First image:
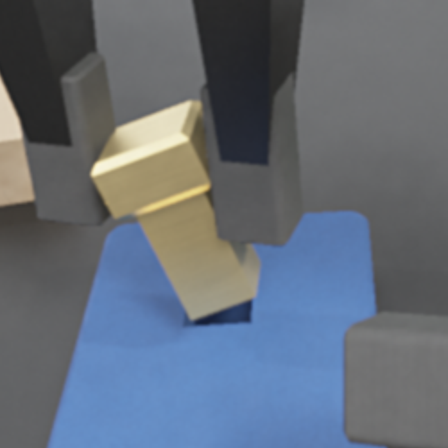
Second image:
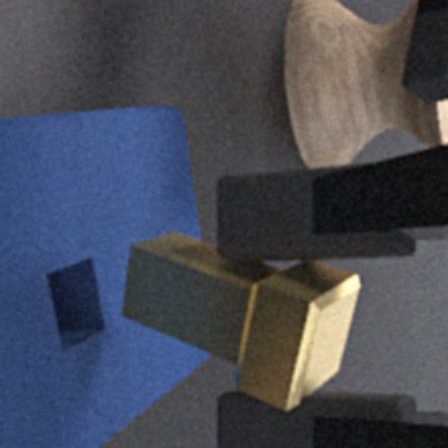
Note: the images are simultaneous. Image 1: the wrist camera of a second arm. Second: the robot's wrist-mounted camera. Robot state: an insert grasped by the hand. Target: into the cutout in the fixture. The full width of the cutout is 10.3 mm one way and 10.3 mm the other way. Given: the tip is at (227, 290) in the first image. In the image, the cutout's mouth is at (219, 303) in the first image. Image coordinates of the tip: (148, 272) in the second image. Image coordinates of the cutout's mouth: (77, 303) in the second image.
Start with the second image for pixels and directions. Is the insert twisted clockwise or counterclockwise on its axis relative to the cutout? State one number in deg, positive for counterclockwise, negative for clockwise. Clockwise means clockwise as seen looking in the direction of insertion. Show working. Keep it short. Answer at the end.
Across its tip, its midline runs from (144, 306) to (153, 237)
Matched to the cutout, that would run from (144, 306) to (153, 237)
So it's rolled about 0°
=> 0
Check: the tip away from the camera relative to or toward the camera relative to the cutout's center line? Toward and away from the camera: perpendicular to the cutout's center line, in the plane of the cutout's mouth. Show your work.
The second image: tip at (148, 272), cutout at (77, 303)
The first image: tip at (227, 290), cutout at (219, 303)
Let g be the gap along the axis, d the offset away from the second image's camera, and s the offset downward in the second image
s ≈ -3.8 mm
In the second image it looks 9.5 mm out along the axis: 0.82 g + 0.57 d + 0.01 s = 9.5
In the first image it looks 1.8 mm out along the axis: 0.79 g - 0.57 d + 0.23 s = 1.8
Solving: g = 7.6 mm, d = 5.8 mm
=> Away
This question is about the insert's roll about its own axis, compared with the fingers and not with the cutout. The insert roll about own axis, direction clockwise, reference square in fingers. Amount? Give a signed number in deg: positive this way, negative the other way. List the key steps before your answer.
Across its tip, its midline runs from (144, 306) to (153, 237)
Square in the fingers, that would run from (137, 307) to (159, 237)
So it's rolled about 17° counterclockwise
=> -17
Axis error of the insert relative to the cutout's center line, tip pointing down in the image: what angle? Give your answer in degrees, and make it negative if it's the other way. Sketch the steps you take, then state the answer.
Tip at (148, 272)
20 mm back along its center line: (277, 322)
If it were straight, that would be at (287, 267)
The difference has a component of 55.2 px down in the image
At about 7.93 px/mm, that's 55.2 / 7.93 = 7.0 mm
Its tail end leans asin(7.0 / 20) = 20° that way, so its tip points up in the image
=> -20
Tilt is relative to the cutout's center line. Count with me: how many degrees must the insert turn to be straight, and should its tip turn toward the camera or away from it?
3 degrees, toward the camera.
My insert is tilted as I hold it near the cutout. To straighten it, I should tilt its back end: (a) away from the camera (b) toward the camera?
a
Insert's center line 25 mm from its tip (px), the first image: (153, 146)
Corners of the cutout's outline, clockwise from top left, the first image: (189, 285), (254, 281), (251, 323), (182, 327)
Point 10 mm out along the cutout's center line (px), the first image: (213, 251)
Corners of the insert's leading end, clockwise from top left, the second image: (130, 244), (174, 231), (164, 297), (121, 316)
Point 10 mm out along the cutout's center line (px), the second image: (143, 301)
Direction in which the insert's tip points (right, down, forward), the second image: [-0.87, -0.34, 0.36]
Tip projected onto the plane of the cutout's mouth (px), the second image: (101, 274)
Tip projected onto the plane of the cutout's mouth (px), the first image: (231, 330)
